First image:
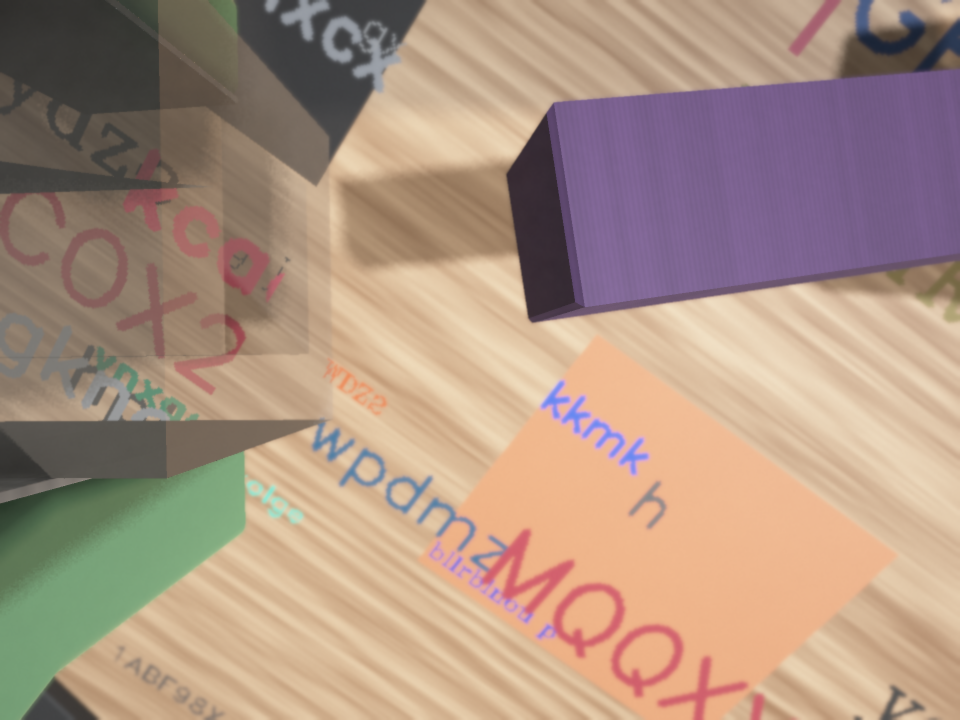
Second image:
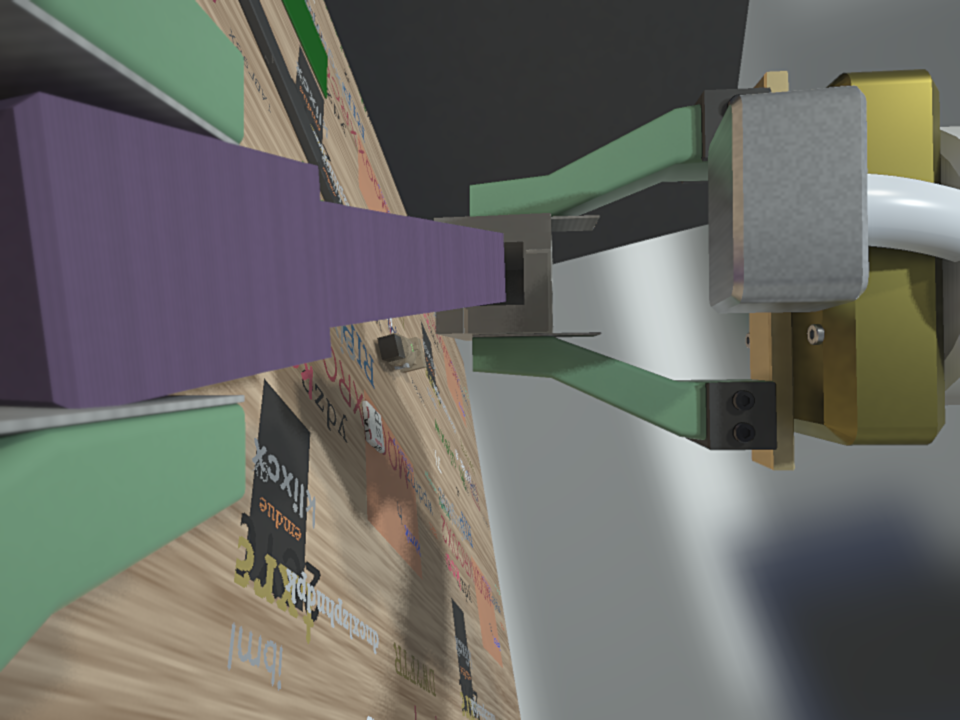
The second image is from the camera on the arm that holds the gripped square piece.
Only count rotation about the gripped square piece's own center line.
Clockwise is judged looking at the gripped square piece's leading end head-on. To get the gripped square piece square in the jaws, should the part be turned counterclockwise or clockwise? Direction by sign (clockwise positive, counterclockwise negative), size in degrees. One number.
1

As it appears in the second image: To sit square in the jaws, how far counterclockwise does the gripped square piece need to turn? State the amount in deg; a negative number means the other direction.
1
